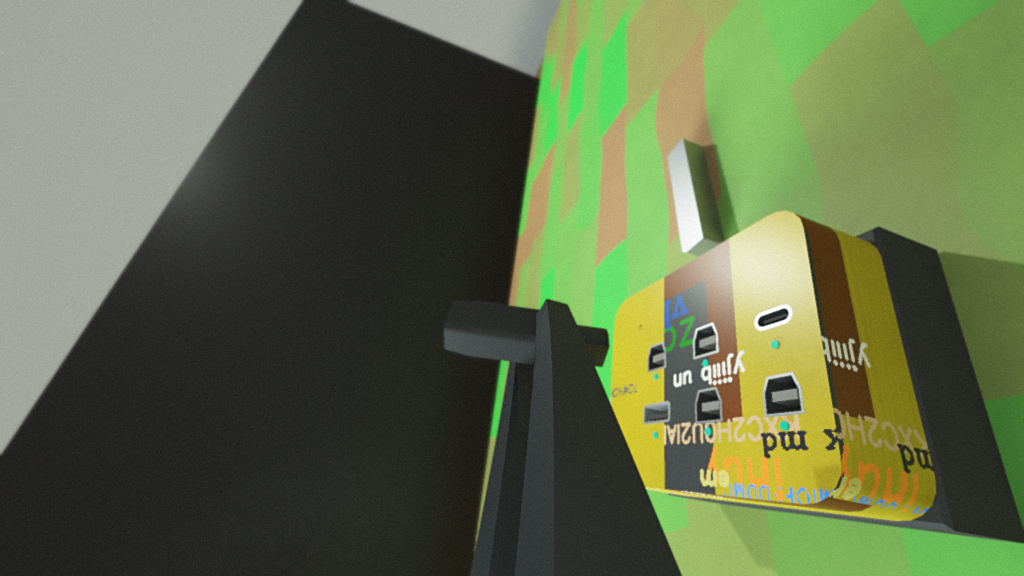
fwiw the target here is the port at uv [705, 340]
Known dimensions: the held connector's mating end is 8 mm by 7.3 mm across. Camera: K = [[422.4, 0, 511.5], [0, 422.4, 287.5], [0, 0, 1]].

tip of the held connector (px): (605, 346)
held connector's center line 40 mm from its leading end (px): (451, 325)
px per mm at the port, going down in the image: 3.4
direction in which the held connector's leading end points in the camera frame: [0.99, 0.13, -0.04]
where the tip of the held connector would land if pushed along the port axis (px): (715, 374)
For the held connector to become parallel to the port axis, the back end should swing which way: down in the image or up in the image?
up
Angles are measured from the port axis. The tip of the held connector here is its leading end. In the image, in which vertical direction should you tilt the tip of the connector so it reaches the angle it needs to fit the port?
Down
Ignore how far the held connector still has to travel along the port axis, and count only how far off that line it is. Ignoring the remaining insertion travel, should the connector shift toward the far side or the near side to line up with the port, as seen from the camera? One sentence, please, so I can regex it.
It should shift toward the far side.
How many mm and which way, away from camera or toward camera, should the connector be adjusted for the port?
7.1 mm away from the camera.
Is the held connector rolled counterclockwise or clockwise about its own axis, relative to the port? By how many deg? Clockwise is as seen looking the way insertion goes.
counterclockwise, 25°
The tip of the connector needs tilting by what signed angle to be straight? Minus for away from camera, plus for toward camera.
-16°
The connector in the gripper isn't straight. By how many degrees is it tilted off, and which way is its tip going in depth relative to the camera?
16°, tip toward the camera
